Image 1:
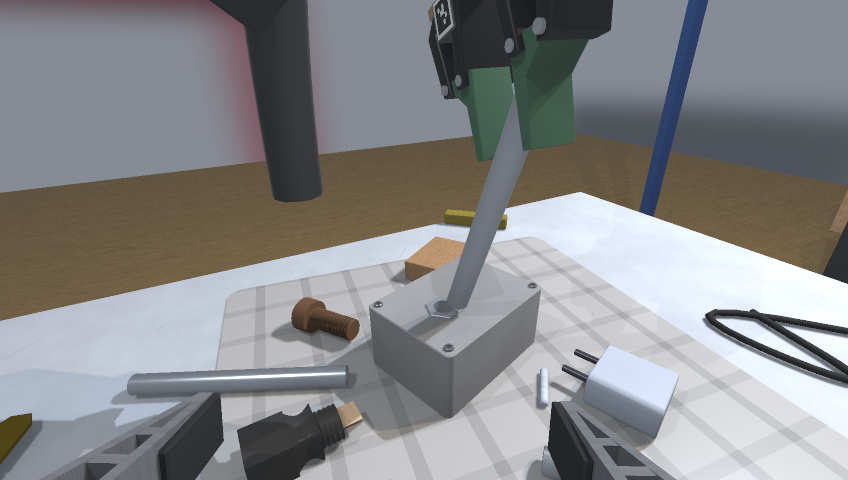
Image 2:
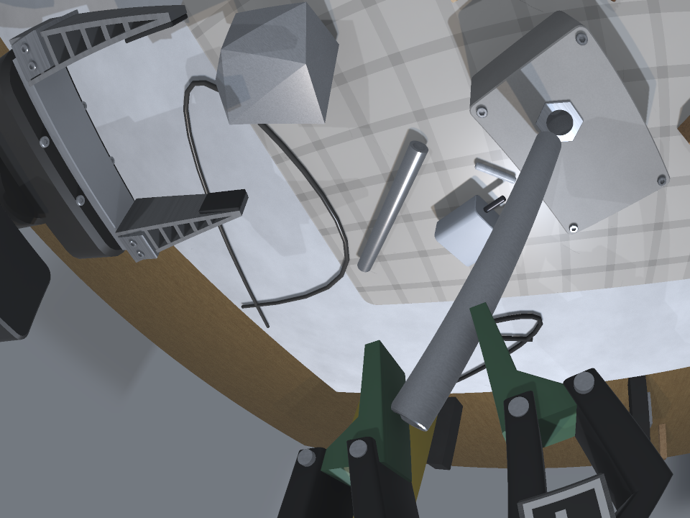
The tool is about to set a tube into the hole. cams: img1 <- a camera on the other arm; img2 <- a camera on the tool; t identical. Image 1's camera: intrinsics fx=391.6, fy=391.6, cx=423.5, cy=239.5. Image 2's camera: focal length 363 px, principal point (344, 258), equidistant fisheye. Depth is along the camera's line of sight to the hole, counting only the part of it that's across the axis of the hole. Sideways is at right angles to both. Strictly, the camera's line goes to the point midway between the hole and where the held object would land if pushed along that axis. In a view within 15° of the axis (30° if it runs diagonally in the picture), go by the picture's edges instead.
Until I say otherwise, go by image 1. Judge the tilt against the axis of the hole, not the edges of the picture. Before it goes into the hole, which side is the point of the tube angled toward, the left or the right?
It's angled toward the left.
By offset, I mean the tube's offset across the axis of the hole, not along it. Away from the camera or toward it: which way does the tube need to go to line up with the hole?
away
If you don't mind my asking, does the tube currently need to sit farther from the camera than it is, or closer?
farther
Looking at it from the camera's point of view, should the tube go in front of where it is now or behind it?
behind
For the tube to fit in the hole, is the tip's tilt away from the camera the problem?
Yes
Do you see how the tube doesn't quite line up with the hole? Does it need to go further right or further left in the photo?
It needs to go further left.
